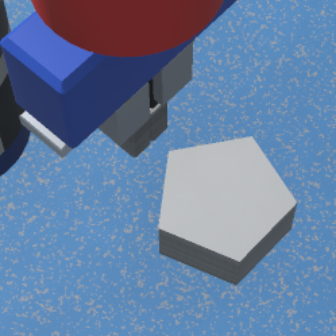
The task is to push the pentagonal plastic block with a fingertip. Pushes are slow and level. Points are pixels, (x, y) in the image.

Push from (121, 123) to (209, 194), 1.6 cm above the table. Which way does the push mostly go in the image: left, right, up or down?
right

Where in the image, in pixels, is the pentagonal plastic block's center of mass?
(222, 208)

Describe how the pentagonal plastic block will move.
It slides along with almost no turn.
